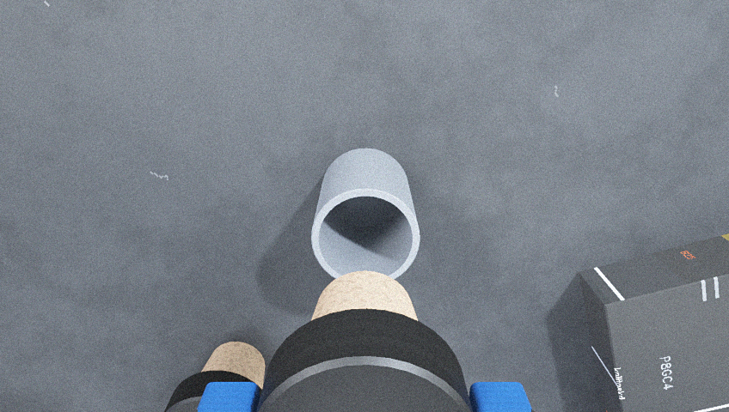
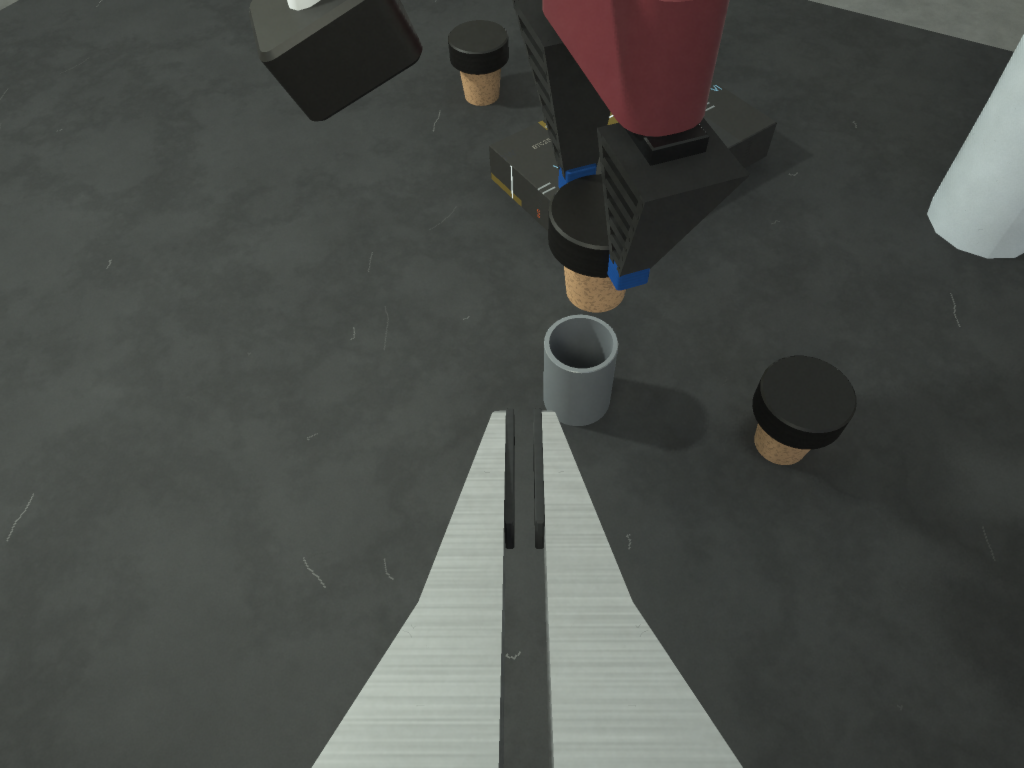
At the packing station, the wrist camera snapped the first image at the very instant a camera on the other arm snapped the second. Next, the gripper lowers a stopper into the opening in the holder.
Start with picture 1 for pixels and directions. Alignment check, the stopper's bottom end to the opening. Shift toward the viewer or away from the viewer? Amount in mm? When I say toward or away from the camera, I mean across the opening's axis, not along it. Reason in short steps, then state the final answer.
Picture 1: tip at [364, 313], opening at [365, 240]
Picture 2: tip at [595, 290], opening at [581, 342]
Let g be the gap along the axis, d the offset away from picture 1's camera, and s the offset to the right in picture 1
s ≈ -0.4 mm
In picture 1 it looks 19.2 mm out along the axis: 0.43 g + 0.9 d = 19.2
In picture 2 it looks 23.0 mm out along the axis: 0.61 g + 0.34 d + 0.71 s = 23.0
Solving: g = 35.8 mm, d = 4.2 mm
Final answer: 4.2 mm toward
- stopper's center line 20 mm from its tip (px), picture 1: [364, 362]
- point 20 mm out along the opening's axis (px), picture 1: [365, 269]
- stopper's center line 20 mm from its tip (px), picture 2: [598, 257]
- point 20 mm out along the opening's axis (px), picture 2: [583, 315]
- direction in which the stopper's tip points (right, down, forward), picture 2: [0.03, 0.57, 0.82]
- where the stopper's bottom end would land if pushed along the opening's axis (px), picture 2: [590, 340]
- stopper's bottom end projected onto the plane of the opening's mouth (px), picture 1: [364, 252]
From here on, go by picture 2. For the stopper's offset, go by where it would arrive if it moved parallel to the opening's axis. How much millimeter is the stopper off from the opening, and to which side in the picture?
4.3 mm to the right
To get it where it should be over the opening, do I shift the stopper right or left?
left
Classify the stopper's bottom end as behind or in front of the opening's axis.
behind
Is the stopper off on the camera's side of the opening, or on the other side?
the other side
